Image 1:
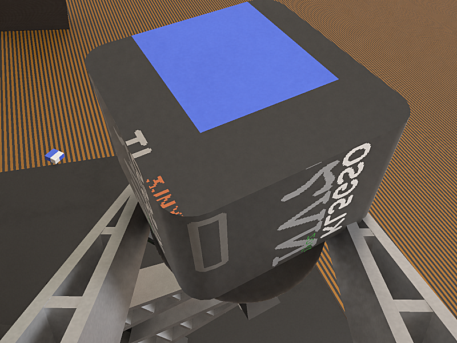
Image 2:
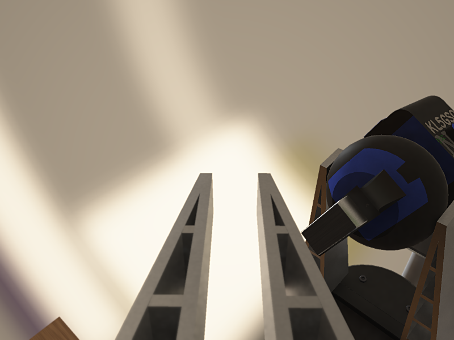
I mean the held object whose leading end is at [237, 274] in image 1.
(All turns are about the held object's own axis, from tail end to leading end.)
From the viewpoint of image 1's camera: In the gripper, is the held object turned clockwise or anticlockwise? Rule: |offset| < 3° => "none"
anticlockwise

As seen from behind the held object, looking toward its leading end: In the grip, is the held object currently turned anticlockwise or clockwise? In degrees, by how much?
29.2° anticlockwise

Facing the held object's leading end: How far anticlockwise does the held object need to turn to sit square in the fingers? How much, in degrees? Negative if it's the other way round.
29.2
